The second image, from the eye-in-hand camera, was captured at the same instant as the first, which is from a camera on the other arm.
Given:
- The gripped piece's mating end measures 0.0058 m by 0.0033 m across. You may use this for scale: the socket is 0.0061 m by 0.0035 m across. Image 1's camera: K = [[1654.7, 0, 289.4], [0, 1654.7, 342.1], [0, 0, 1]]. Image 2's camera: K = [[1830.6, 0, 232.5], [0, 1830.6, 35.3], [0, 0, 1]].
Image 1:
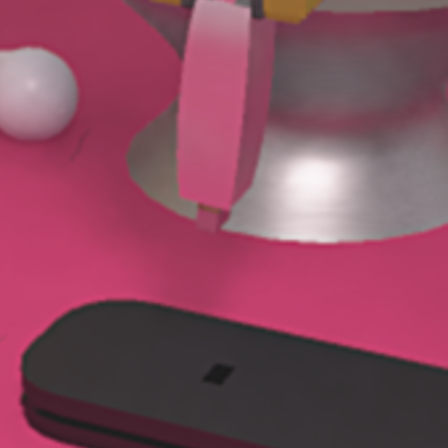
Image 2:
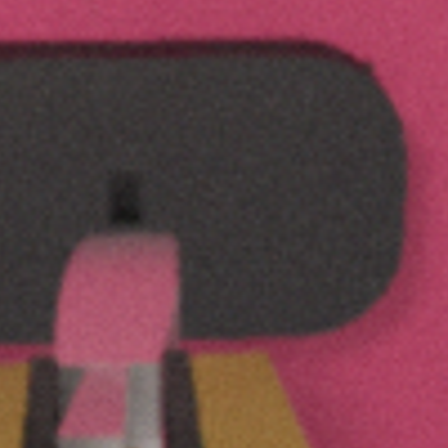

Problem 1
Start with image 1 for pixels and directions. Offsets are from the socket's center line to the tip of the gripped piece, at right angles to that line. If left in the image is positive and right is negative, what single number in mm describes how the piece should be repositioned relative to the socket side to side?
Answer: -1.2 mm
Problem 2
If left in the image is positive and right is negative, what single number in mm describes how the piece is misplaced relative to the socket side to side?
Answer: +1.2 mm
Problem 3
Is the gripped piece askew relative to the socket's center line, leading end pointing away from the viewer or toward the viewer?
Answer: Away
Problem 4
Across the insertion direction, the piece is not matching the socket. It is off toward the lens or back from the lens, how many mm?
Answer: Toward the lens, 2.1 mm.
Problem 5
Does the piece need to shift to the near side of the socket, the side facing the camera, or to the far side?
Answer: far
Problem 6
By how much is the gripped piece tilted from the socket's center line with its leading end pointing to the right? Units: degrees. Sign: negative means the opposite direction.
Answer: -4
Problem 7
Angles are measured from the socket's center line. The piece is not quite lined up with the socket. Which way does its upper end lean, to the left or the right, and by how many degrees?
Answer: To the right, 4°
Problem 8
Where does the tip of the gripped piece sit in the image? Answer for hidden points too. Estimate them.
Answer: (213, 223)
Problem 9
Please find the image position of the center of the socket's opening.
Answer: (218, 374)
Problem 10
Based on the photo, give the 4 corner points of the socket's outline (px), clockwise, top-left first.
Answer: (215, 362), (235, 367), (221, 385), (200, 380)
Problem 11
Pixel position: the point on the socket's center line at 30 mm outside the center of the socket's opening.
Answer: (221, 202)
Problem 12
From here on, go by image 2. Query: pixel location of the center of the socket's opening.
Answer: (126, 197)
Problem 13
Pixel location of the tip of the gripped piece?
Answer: (135, 261)
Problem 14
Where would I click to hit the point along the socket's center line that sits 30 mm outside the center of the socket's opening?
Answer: (133, 294)
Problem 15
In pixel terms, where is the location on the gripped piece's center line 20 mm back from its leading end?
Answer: (122, 340)
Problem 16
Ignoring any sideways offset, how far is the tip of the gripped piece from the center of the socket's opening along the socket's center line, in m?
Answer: 0.0276 m
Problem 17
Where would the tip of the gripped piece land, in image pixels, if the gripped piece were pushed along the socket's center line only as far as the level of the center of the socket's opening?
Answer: (128, 176)
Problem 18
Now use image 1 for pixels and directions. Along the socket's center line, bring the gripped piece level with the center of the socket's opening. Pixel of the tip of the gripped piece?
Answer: (210, 380)
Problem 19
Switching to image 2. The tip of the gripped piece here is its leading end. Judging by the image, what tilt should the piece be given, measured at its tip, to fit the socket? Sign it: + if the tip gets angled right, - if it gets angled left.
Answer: -5°
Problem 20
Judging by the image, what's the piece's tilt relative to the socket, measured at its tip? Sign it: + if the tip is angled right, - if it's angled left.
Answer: 5°
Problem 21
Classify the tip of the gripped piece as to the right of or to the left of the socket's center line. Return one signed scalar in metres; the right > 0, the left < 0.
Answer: +0.0004
